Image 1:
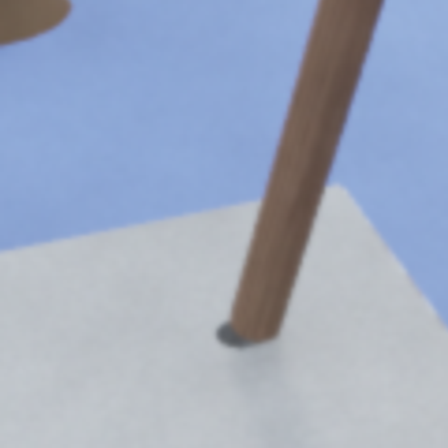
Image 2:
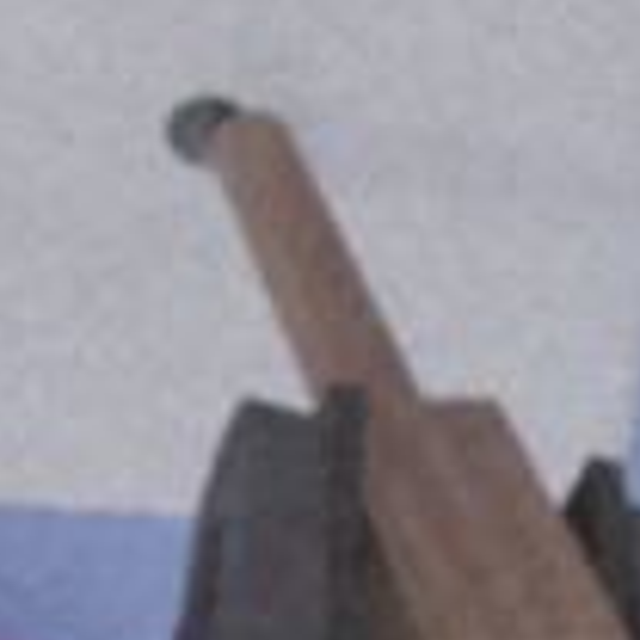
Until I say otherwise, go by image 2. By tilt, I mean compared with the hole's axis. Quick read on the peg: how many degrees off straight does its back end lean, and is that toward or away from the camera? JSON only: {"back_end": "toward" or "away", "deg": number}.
{"back_end": "toward", "deg": 15.3}

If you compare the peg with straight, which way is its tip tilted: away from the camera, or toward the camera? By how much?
Away from the camera, 15.3 degrees

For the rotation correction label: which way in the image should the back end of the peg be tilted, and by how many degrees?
Left, 10.9°

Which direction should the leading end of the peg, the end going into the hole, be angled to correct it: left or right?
right

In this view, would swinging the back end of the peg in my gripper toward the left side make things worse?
No

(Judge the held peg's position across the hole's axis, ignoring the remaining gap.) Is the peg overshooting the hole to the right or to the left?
right
